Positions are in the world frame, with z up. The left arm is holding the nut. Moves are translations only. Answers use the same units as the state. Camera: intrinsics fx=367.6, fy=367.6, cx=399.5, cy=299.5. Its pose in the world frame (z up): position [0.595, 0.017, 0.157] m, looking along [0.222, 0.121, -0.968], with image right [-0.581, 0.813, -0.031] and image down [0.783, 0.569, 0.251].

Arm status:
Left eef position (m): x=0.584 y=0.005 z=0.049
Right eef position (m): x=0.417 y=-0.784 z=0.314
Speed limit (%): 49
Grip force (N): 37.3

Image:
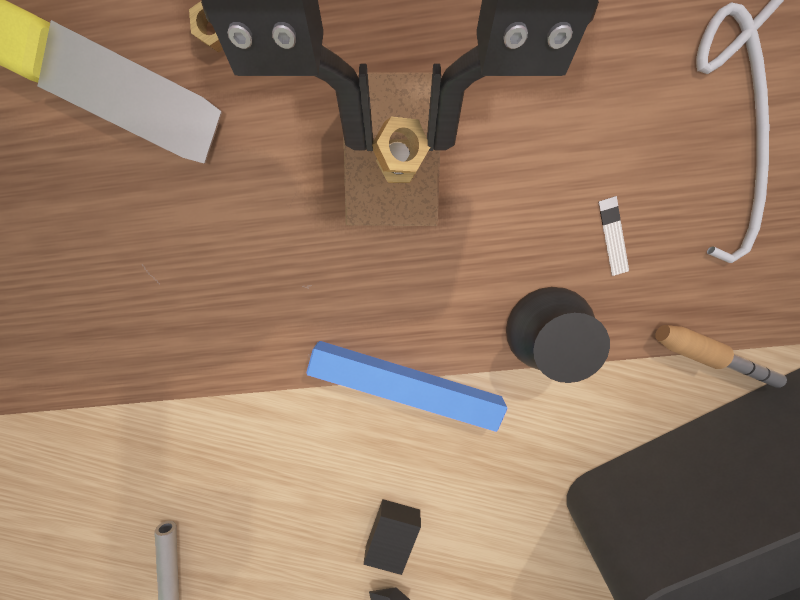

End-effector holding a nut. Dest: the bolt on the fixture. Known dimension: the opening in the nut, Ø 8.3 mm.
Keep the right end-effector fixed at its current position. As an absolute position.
x=0.417 y=-0.784 z=0.314
